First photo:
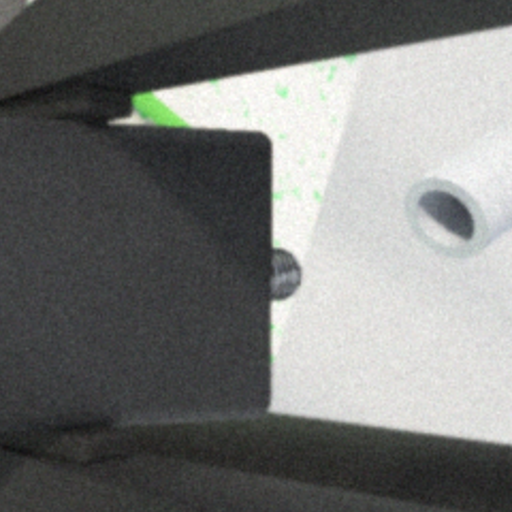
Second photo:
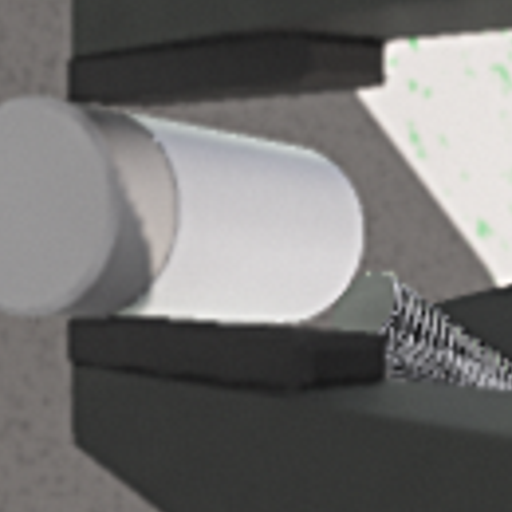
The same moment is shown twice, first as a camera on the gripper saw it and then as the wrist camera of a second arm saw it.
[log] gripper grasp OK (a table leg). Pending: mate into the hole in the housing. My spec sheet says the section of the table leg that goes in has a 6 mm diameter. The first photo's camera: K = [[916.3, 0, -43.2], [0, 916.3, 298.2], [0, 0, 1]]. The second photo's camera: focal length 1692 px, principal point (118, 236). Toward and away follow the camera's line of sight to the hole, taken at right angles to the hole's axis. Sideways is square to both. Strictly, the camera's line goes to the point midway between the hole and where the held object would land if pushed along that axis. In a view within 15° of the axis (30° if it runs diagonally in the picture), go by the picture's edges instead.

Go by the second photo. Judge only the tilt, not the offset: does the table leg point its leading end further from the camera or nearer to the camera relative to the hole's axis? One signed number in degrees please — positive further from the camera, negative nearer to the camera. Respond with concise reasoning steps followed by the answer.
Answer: Leading end at (363, 306)
10 mm back along its center line: (452, 371)
If it were straight, that would be at (423, 309)
The difference has a component of 41.9 px nearer to the camera
At about 12.94 px/mm, that's 41.9 / 12.94 = 3.2 mm
Its tail end leans asin(3.2 / 10) = 19° that way, so its leading end points further from the camera
So: 19

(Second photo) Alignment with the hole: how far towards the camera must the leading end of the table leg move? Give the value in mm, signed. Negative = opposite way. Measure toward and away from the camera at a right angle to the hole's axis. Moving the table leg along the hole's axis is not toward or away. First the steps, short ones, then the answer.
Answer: The second photo: leading end at (363, 306), hole at (283, 234)
The first photo: leading end at (279, 274), hole at (444, 218)
Let g be the gap along the axis, d the offset away from the second photo's camera, and s the offset downward in the second photo
s ≈ 4.2 mm
In the second photo it looks 6.0 mm out along the axis: 0.48 g - 0.88 d + 0.04 s = 6.0
In the first photo it looks 15.8 mm out along the axis: 0.74 g + 0.65 d - 0.19 s = 15.8
Solving: g = 19.1 mm, d = 3.8 mm
So: 3.8

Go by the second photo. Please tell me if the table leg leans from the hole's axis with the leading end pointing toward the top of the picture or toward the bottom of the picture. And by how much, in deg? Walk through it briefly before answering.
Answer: Leading end at (363, 306)
10 mm back along its center line: (452, 371)
If it were straight, that would be at (423, 309)
The difference has a component of 58.1 px toward the bottom of the picture
At about 13.83 px/mm, that's 58.1 / 13.83 = 4.2 mm
Its tail end leans asin(4.2 / 10) = 25° that way, so its leading end points toward the top of the picture
So: 25° up

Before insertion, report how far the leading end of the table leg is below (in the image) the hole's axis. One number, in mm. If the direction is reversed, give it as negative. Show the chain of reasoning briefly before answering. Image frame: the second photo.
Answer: Leading end at (363, 306), hole at (283, 234)
Gap along the axis ≈ 19.2 mm
Pushed straight in, it lands at (220, 301)
Its miss has a component of 71.6 px toward the bottom of the picture
Scale that way ≈ 17.12 px/mm
Offset = 71.6 / 17.12 = 4.2 mm
So: 4.2

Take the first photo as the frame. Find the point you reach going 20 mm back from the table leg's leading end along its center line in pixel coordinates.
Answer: (150, 274)

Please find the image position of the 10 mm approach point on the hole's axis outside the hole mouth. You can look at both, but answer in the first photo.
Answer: (382, 262)

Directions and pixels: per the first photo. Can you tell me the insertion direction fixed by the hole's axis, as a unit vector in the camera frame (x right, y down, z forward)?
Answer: [0.82, -0.49, 0.29]

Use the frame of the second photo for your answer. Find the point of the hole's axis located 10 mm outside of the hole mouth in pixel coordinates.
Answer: (359, 242)

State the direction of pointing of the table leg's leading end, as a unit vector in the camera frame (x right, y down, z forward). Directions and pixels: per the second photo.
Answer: [-0.71, -0.48, -0.51]

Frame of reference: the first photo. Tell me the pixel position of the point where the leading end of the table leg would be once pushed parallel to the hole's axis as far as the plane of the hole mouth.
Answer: (400, 193)
